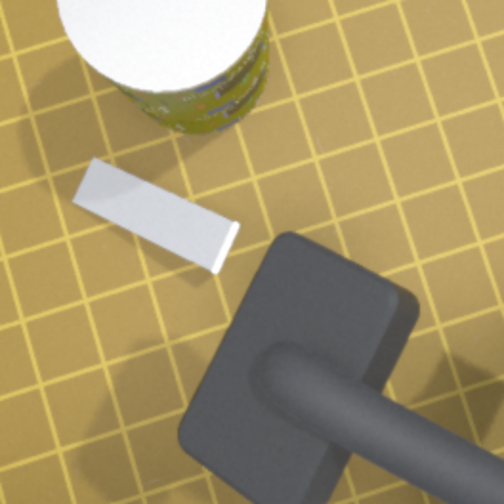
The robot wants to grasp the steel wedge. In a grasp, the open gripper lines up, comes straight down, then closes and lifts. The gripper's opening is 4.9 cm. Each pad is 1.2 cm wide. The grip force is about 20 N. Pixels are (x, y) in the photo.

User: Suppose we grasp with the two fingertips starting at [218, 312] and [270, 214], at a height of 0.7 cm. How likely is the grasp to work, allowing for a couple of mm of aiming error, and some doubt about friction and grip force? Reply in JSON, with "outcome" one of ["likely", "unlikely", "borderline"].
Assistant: {"outcome": "borderline"}
